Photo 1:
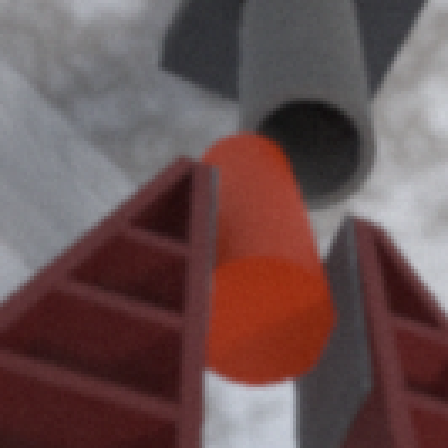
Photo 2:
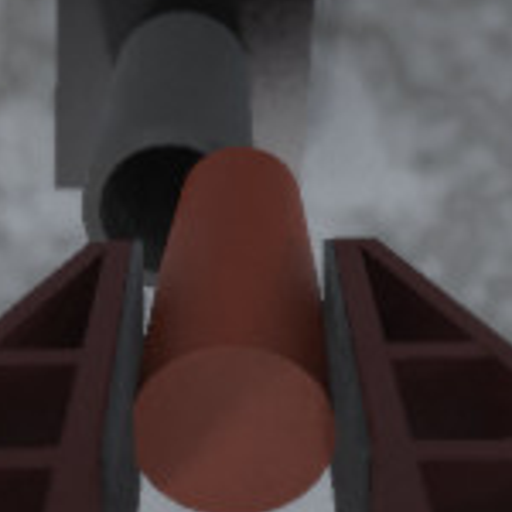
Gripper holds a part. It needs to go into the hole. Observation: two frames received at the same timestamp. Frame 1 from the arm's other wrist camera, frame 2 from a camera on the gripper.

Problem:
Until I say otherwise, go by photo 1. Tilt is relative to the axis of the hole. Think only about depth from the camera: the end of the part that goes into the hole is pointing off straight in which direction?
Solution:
Away from the camera

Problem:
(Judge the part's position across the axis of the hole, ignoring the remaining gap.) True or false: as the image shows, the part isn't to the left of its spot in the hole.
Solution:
False

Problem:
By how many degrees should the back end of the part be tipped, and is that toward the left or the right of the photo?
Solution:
3°, toward the left.
